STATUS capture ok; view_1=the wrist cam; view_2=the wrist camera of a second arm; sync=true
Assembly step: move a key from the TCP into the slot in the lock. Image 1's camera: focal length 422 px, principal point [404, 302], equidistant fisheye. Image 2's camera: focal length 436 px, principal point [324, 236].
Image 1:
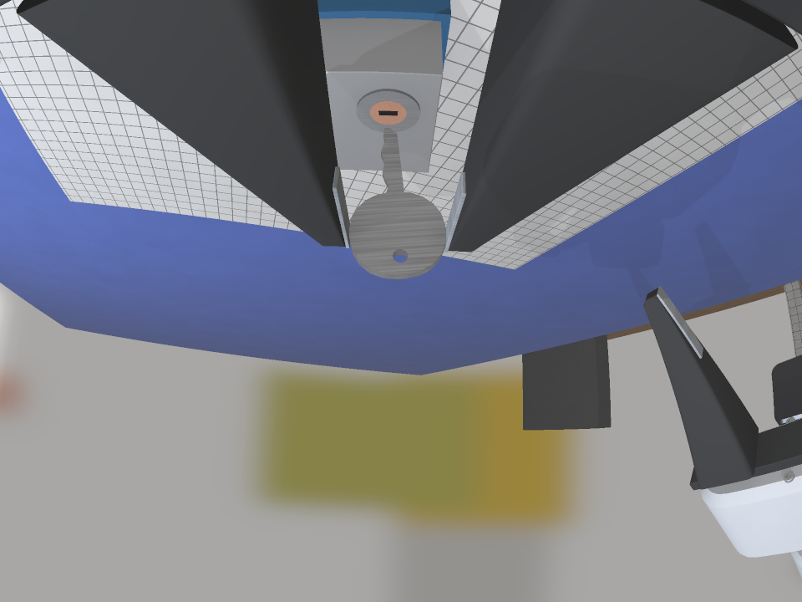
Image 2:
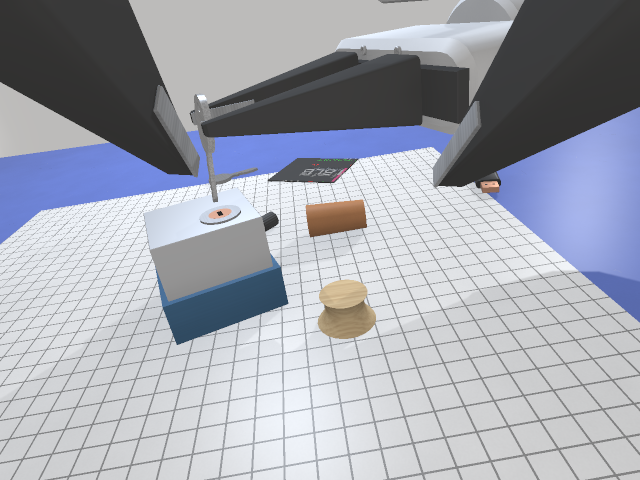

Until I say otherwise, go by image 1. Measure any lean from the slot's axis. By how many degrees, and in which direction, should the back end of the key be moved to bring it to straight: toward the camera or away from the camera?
6°, away from the camera

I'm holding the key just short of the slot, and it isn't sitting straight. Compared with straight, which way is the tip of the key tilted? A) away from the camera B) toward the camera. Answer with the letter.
A

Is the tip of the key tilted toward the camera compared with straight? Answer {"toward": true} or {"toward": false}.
{"toward": false}

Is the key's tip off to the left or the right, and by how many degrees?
The left, 7°

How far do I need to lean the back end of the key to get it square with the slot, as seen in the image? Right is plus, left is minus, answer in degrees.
-7°
